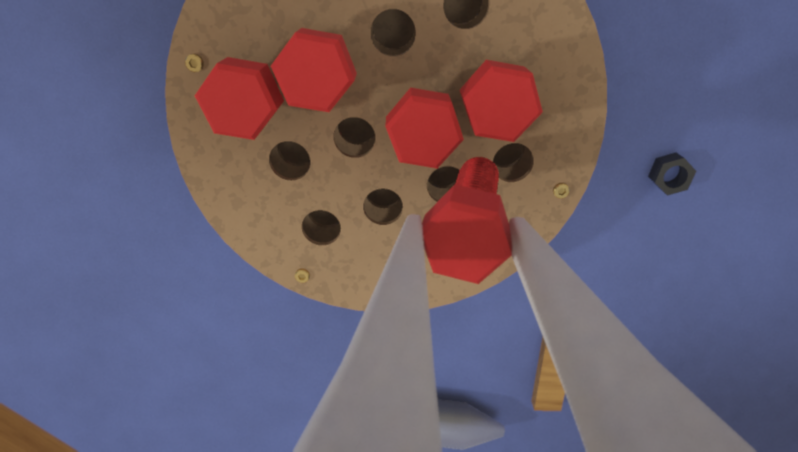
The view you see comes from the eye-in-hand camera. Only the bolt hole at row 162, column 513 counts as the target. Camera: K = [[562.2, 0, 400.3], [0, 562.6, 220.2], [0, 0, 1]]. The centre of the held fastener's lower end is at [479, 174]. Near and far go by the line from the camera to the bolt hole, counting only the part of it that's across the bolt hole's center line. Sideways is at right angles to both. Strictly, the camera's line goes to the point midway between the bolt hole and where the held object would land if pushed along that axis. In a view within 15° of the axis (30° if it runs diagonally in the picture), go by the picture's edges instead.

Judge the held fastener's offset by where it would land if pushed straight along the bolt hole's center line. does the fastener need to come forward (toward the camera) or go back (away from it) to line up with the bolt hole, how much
back, 5.8 mm
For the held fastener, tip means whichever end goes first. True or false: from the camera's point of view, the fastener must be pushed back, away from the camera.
True
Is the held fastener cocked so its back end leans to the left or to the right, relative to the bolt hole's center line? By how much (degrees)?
Left, 10°
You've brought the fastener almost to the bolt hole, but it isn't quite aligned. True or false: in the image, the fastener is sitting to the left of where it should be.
True
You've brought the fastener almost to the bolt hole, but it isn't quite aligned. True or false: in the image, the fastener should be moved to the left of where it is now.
False
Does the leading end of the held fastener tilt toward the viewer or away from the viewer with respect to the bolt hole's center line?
Away
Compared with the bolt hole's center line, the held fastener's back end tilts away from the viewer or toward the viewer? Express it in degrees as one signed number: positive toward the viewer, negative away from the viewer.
6
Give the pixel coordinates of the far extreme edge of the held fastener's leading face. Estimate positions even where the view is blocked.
[487, 191]
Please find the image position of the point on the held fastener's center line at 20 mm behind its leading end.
[473, 200]
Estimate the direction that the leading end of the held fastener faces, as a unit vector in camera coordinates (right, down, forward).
[0.20, -0.41, 0.89]
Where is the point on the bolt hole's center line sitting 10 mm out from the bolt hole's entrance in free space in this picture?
[519, 173]
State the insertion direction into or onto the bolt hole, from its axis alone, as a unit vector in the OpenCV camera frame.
[-0.01, -0.42, 0.91]
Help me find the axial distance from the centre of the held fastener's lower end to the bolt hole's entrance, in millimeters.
11.1 mm
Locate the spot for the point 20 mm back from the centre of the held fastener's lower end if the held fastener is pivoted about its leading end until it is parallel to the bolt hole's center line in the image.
[489, 201]
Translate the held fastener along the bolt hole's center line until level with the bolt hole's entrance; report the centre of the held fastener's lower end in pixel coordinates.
[474, 162]
